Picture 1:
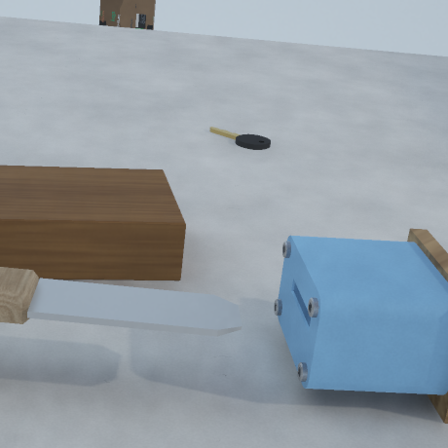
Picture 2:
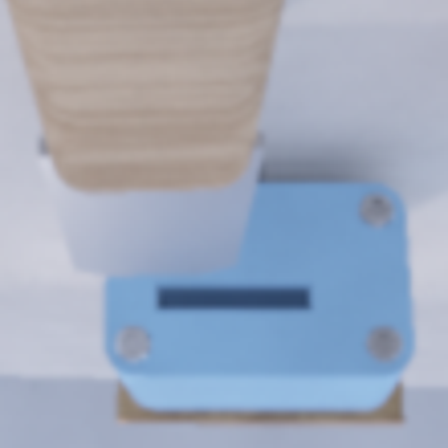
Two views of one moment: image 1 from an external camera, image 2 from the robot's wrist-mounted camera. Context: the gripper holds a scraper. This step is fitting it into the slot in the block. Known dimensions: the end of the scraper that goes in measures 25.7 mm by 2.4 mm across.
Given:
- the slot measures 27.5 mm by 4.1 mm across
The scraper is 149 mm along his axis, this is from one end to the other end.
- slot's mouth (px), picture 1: (300, 304)
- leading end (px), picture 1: (239, 317)
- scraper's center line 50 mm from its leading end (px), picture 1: (89, 302)
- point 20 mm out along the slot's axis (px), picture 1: (243, 301)
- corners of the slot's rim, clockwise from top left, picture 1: (293, 280), (310, 318), (308, 329), (291, 290)
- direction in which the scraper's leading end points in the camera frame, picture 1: [1.00, 0.09, -0.02]
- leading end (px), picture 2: (155, 271)
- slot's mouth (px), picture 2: (233, 297)
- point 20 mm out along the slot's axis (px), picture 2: (231, 272)
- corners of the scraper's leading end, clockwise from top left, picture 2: (108, 269), (201, 266), (201, 273), (108, 276)
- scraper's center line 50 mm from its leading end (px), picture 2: (152, 187)
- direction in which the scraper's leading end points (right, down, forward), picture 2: [0.03, 0.36, 0.93]
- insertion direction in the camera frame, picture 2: [0.10, 0.37, 0.92]
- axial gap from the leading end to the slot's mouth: 23 mm
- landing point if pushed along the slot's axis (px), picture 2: (164, 300)
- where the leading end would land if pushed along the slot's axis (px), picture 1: (308, 320)

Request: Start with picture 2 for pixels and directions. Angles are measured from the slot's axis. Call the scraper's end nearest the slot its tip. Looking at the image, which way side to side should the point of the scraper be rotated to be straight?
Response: Right

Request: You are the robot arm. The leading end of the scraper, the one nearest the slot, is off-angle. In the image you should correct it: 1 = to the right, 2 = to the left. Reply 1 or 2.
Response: 1

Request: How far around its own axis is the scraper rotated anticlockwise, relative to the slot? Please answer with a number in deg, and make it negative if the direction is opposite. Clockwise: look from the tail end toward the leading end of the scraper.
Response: +2

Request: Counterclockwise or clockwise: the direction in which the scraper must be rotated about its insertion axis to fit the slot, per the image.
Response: clockwise

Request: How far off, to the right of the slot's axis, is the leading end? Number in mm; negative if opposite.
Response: -12

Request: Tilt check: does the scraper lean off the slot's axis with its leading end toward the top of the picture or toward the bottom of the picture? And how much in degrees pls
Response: up, 1 degree
